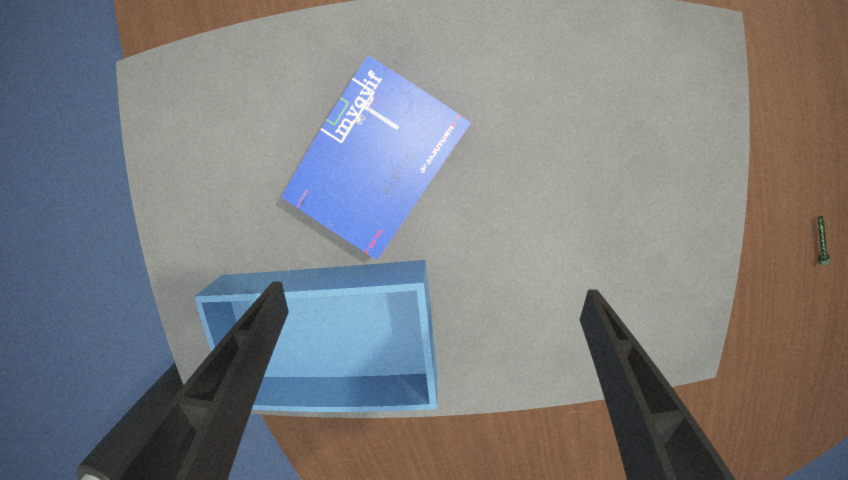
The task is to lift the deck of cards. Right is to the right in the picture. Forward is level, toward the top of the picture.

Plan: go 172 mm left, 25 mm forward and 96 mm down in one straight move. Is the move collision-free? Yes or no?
Yes
